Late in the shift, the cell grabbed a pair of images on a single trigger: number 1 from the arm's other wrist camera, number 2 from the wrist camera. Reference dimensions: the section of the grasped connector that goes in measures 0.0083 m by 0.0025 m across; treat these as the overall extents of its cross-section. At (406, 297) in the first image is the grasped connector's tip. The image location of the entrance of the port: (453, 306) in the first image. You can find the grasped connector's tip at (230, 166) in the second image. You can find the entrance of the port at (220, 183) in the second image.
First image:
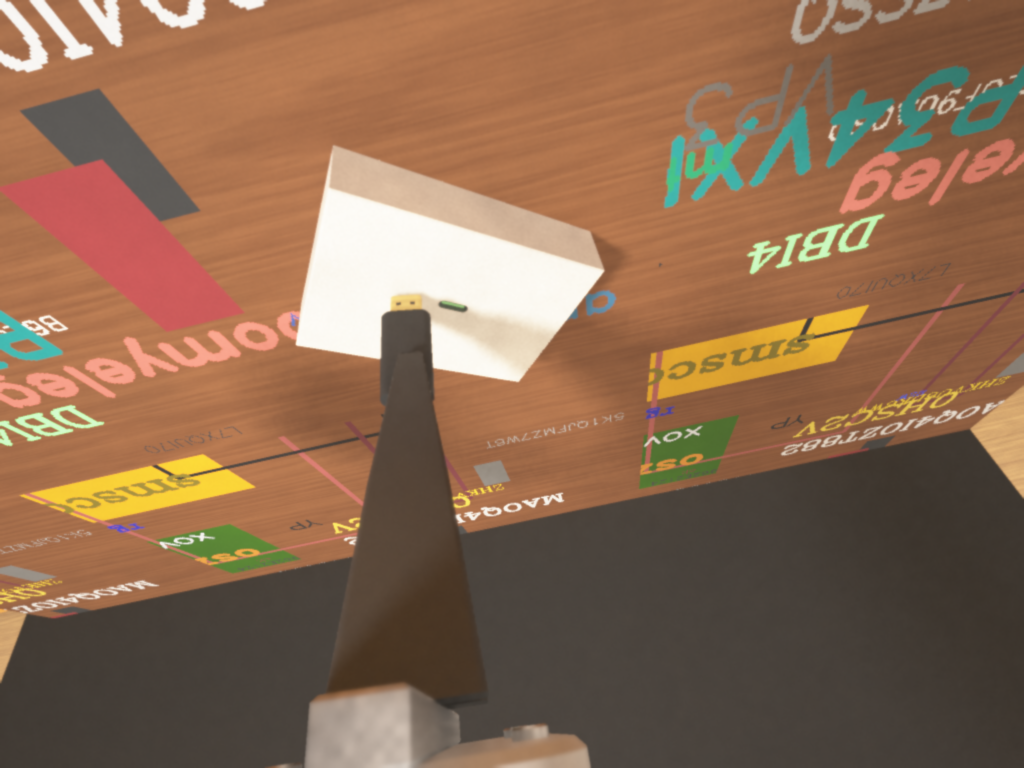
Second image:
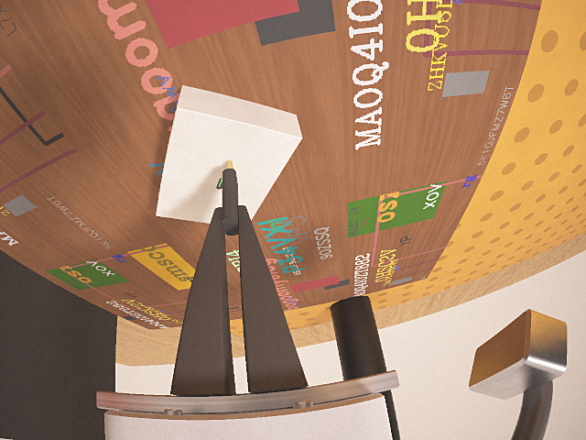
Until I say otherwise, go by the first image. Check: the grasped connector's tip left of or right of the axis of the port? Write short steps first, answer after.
Leading end at (406, 297), port at (453, 306)
Gap along the axis ≈ 1.3 mm
Pushed straight in, it lands at (405, 294)
Its miss has a component of 46.4 px left
Scale that way ≈ 3.66 px/mm
Offset = 46.4 / 3.66 = 12.7 mm
Answer: left
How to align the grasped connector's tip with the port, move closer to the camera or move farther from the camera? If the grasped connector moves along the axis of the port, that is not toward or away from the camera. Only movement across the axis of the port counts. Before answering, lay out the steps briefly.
The first image: leading end at (406, 297), port at (453, 306)
The second image: leading end at (230, 166), port at (220, 183)
Let g be the gap along the axis, d the offset away from the first image's camera, and s the offset to the right in the first image
s ≈ -12.7 mm
In the first image it looks -3.5 mm out along the axis: 0.72 g + 0.7 d + 0.04 s = -3.5
In the second image it looks 4.2 mm across the axis (right is positive): -0.99 d + 0.1 s = 4.2
Solving: g = 1.2 mm, d = -5.5 mm
Answer: farther
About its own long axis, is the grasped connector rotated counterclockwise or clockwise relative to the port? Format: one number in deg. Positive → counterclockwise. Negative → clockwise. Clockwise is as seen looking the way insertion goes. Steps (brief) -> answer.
Across its leading end, its midline runs from (390, 298) to (421, 296)
Matched to the port, that would run from (390, 294) to (420, 301)
So it's rolled about 23° counterclockwise
Answer: +23
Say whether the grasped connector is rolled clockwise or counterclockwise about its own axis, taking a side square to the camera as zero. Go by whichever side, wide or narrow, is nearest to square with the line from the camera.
counterclockwise
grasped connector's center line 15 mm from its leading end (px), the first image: (406, 340)
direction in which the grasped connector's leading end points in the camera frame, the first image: [-0.13, -0.82, 0.56]
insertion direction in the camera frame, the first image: [-0.15, -0.81, 0.57]
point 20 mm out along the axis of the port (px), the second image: (221, 217)
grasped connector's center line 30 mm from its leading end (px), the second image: (230, 221)
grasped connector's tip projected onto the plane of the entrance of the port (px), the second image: (230, 164)
